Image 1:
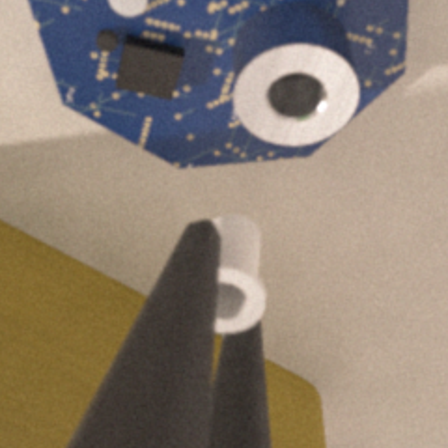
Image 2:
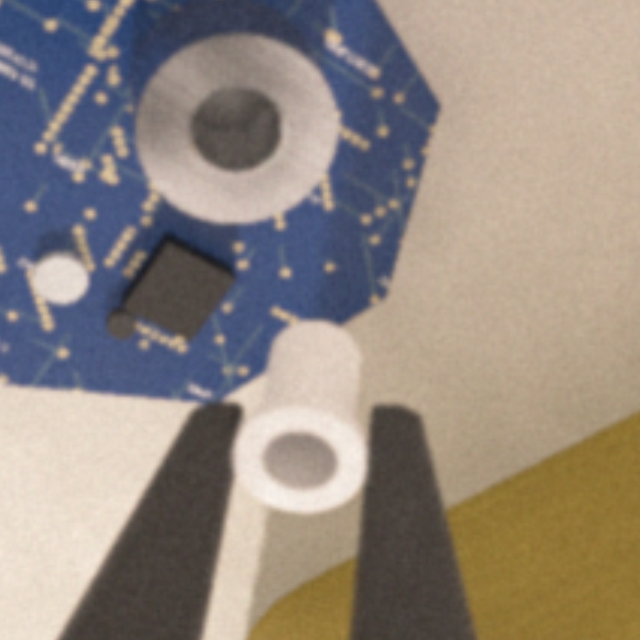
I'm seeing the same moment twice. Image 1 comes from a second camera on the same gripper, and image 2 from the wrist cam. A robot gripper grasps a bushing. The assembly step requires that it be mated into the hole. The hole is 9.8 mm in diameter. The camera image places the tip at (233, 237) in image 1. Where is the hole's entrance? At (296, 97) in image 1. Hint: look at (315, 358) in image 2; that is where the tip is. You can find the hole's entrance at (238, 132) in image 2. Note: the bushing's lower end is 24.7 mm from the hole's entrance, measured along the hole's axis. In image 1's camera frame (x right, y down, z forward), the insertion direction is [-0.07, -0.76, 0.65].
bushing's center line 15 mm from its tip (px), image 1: (224, 294)
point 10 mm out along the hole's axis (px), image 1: (300, 135)
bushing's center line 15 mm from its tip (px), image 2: (301, 450)
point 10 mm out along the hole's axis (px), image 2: (249, 172)
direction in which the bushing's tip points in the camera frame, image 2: [0.02, -0.59, 0.81]
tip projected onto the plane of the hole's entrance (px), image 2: (280, 242)
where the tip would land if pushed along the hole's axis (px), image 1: (229, 136)
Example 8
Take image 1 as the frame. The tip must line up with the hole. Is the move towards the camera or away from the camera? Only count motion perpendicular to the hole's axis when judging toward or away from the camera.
towards
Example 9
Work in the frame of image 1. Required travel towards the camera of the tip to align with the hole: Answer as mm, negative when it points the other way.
7.7
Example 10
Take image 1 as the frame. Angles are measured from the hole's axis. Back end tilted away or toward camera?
toward
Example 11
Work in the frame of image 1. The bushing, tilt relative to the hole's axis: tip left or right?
right
